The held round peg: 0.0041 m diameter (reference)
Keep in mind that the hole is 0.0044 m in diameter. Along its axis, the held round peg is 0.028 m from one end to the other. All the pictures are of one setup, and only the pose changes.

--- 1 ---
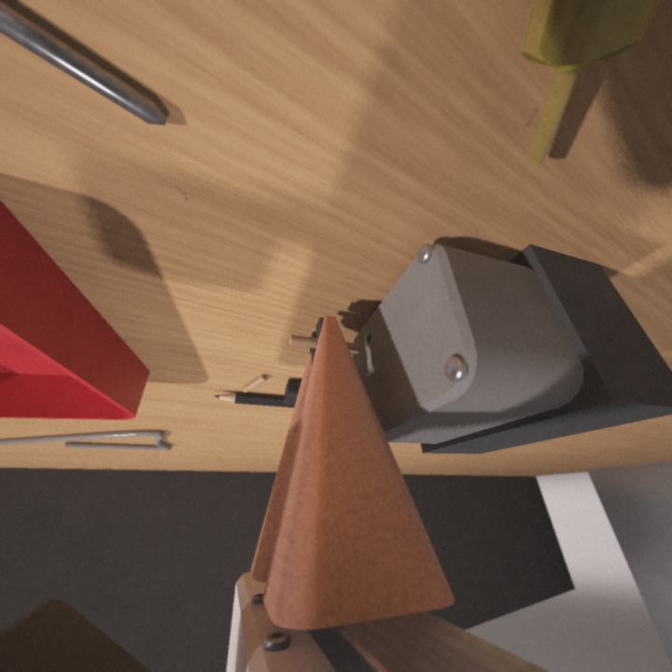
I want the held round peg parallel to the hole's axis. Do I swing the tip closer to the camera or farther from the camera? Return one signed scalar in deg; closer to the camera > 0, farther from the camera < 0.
0
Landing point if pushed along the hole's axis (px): (369, 349)
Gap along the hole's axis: 4.9 mm

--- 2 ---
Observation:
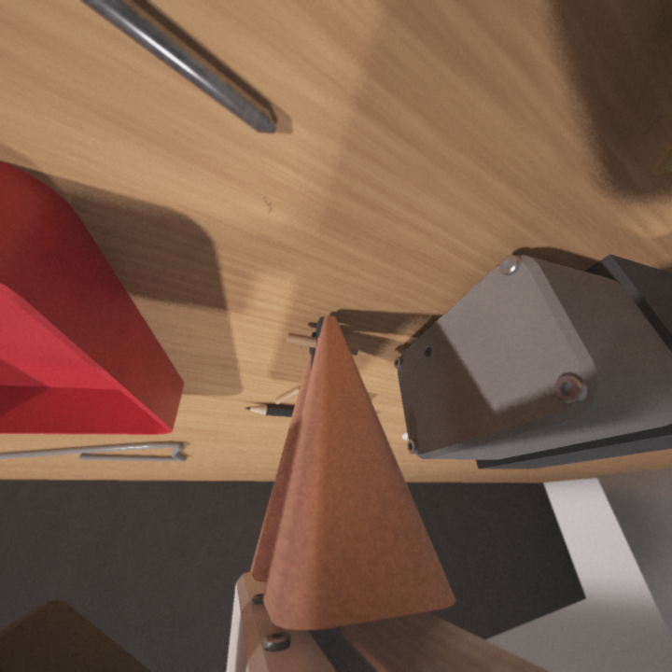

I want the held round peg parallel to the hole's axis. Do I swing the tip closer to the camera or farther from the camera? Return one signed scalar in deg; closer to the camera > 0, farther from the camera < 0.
-12
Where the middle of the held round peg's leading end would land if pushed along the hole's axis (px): (419, 358)
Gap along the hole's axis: 28.3 mm

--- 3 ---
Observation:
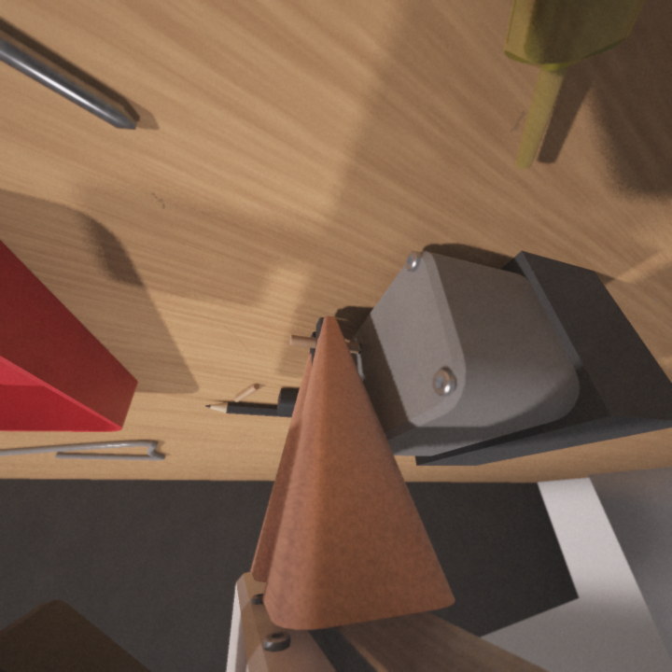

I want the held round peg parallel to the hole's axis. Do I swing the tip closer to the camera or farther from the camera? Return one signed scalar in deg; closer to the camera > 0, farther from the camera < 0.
0
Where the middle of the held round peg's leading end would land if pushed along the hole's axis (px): (359, 348)
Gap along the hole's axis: 0.4 mm

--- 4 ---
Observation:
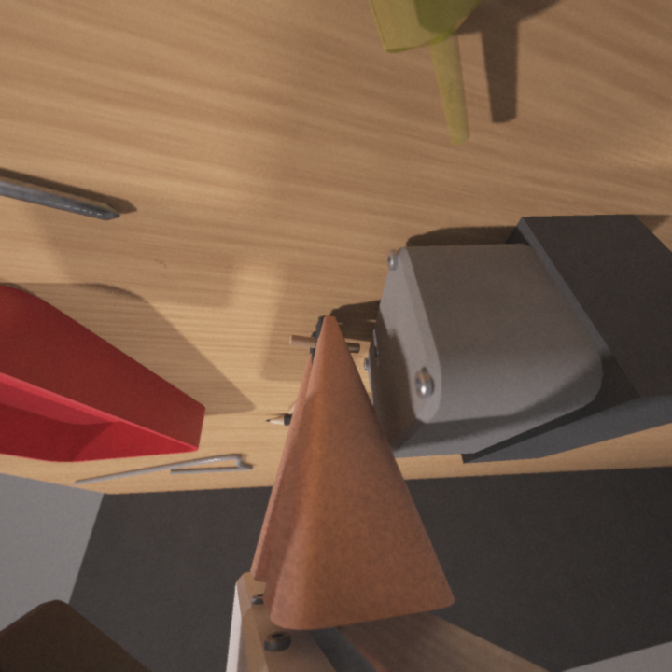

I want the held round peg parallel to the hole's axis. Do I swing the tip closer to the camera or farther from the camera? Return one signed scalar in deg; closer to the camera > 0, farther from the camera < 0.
+14
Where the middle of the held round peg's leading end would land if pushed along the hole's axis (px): (375, 347)
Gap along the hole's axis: 6.8 mm

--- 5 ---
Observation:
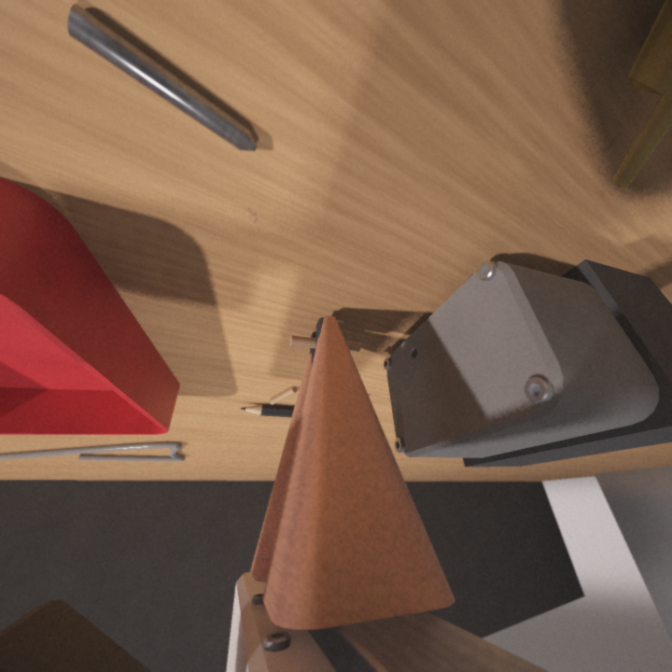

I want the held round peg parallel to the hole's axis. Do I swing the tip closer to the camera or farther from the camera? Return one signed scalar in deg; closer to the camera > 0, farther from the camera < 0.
0
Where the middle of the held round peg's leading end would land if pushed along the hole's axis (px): (408, 353)
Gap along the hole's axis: 23.4 mm

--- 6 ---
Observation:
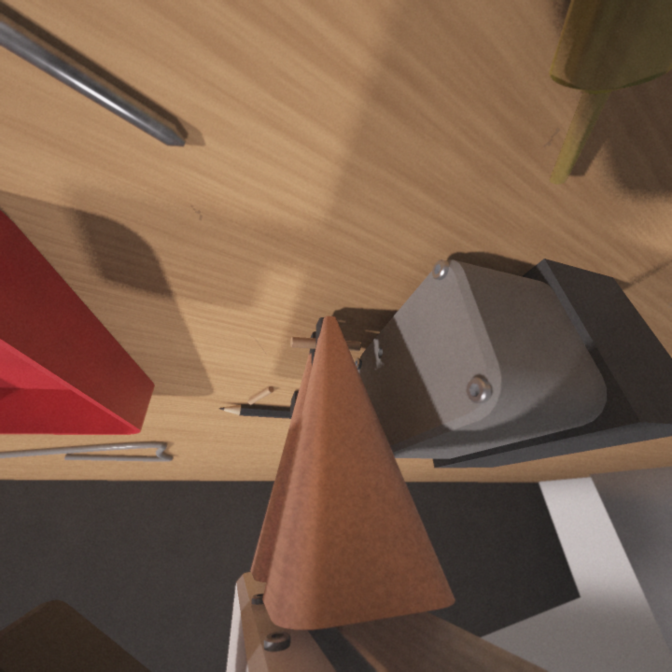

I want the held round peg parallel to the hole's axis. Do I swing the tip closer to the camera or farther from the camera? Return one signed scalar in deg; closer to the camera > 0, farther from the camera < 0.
+1
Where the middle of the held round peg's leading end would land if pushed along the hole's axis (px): (379, 349)
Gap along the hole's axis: 9.1 mm

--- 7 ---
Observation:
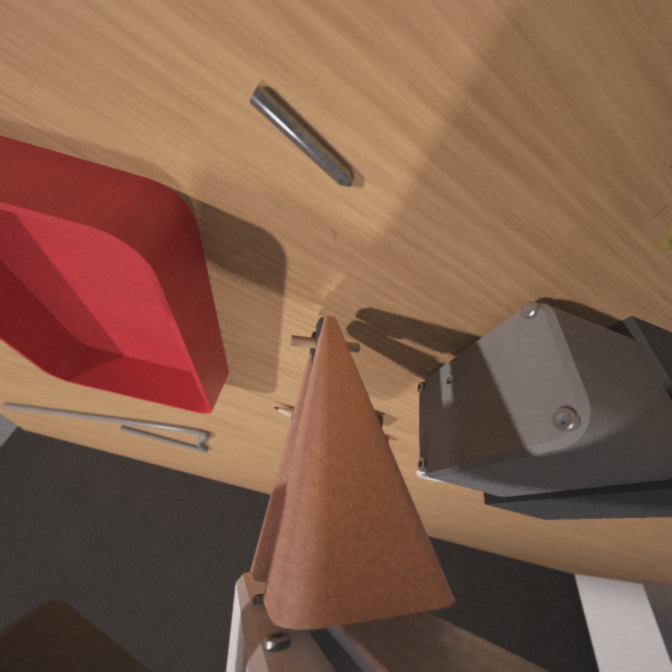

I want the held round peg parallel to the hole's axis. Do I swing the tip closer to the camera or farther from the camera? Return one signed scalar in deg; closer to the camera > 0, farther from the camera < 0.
+8
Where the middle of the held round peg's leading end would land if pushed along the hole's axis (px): (453, 379)
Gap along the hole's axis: 44.8 mm

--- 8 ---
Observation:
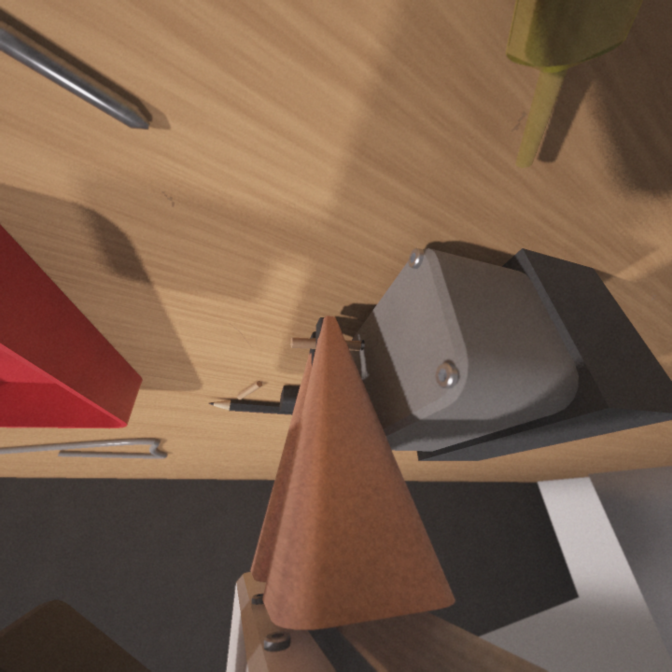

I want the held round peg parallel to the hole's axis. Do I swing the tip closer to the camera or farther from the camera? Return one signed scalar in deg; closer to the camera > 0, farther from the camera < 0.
0
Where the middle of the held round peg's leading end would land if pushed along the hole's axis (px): (363, 346)
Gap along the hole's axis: 1.6 mm
